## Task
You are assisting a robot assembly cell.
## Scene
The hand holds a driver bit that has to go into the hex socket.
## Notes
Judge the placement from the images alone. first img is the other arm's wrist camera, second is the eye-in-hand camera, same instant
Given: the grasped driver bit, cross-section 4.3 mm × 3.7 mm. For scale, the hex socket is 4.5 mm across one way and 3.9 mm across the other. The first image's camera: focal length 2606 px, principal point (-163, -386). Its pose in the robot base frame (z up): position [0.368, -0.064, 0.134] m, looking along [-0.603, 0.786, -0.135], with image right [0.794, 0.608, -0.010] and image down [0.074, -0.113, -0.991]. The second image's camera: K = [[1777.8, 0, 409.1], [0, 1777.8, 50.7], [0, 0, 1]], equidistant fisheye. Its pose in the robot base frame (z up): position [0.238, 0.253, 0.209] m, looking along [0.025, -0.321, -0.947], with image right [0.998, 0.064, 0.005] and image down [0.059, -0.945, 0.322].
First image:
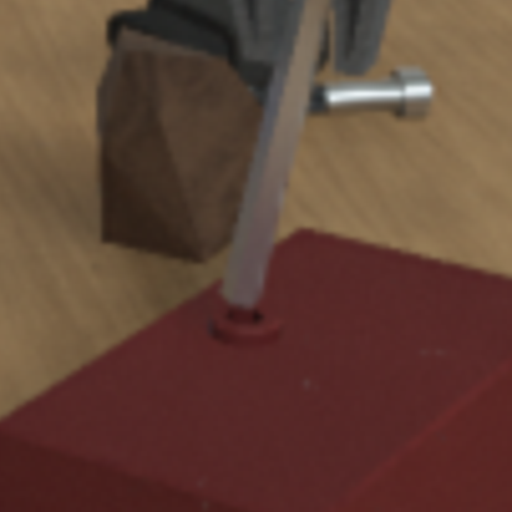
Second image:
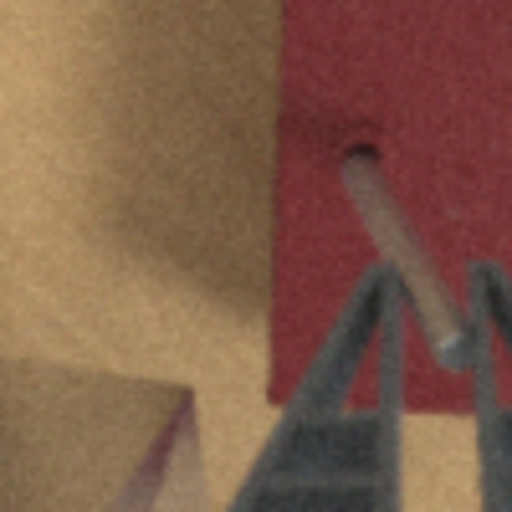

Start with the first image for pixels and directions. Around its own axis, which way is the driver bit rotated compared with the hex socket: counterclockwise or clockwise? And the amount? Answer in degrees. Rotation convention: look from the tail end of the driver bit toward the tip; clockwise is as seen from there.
Unclear from this view: somewhere between 6° clockwise and 28° counterclockwise. I'd look again from closer, or from another side.
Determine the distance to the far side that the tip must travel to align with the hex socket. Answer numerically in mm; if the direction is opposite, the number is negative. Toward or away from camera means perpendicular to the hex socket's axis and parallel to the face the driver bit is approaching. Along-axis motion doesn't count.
0.1
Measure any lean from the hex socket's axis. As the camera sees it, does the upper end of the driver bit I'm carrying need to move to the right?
No
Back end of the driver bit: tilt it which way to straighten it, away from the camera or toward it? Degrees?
Away from the camera, 6°
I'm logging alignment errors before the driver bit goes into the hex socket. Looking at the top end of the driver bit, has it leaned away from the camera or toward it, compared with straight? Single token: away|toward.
toward
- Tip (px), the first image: (239, 298)
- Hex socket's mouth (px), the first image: (244, 316)
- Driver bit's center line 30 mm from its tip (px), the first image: (300, 48)
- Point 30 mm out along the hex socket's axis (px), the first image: (247, 48)
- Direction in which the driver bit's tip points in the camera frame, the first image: [-0.17, 0.95, 0.27]
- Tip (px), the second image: (358, 168)
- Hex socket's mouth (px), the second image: (363, 158)
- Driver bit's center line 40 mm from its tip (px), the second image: (448, 333)
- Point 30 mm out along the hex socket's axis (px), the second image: (357, 273)
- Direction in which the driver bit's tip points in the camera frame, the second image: [-0.24, -0.33, 0.92]
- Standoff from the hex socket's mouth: 2.1 mm
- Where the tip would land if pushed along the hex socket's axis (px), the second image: (358, 161)
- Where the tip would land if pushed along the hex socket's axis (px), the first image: (238, 316)
